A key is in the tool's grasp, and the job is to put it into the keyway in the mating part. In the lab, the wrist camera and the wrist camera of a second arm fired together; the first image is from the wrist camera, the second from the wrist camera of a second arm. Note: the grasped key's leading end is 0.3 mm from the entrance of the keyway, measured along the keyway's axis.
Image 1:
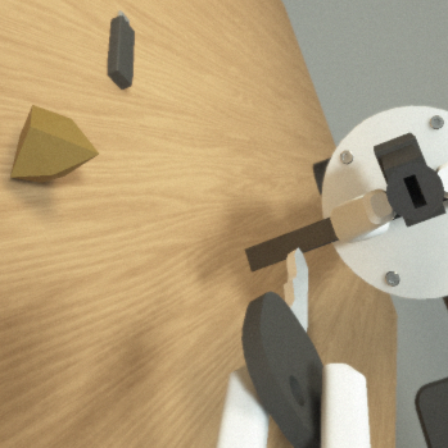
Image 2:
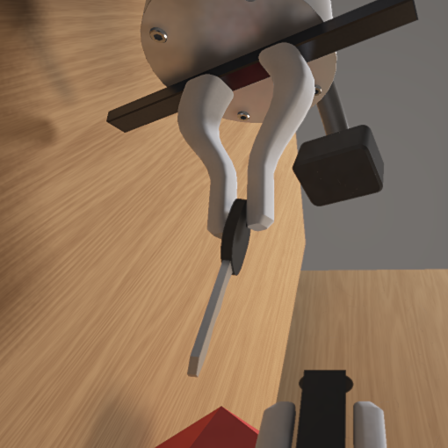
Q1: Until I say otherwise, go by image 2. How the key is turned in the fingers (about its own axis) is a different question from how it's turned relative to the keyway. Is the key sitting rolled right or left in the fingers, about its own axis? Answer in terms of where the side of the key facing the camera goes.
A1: right
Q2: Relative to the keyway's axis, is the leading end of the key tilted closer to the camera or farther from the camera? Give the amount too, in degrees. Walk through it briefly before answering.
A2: Leading end at x=192, y=375
30 mm back along its center line: x=230, y=258
If it were straight, that would be at x=229, y=270
The difference has a component of 13.3 px closer to the camera
At about 2.4 px/mm, that's 13.3 / 2.4 = 5.5 mm
Its back end leans asin(5.5 / 30) = 11° that way, so its leading end points farther from the camera
=> 11 degrees farther
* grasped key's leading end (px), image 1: x=297, y=253
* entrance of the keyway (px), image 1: x=415, y=191
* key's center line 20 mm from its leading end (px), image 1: x=293, y=302
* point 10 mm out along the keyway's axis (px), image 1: x=419, y=200
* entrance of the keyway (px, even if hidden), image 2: x=326, y=384
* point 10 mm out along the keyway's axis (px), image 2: x=328, y=343
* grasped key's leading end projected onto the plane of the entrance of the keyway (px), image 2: x=192, y=377
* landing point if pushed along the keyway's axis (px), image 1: x=297, y=253
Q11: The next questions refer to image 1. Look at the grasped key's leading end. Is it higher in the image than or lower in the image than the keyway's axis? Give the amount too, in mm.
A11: 13.9 mm lower
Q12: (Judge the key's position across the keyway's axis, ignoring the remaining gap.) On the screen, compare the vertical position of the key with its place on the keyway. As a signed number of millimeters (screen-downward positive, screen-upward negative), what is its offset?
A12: +13.9 mm
